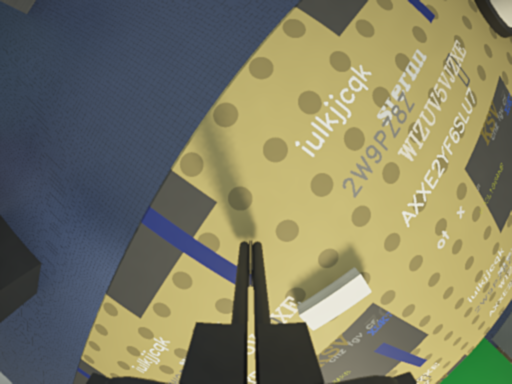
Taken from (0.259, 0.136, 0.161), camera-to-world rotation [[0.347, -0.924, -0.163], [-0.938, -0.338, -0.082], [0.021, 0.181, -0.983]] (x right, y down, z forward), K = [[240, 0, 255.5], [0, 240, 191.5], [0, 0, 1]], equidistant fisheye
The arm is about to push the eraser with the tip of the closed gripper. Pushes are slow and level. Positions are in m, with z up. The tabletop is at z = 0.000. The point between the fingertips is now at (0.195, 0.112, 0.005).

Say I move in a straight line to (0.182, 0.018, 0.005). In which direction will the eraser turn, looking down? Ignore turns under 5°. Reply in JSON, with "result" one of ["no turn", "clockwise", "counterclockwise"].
{"result": "clockwise"}

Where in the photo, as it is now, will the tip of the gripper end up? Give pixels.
(353, 292)

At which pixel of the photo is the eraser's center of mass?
(334, 300)

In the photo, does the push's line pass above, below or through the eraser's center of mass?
Above it
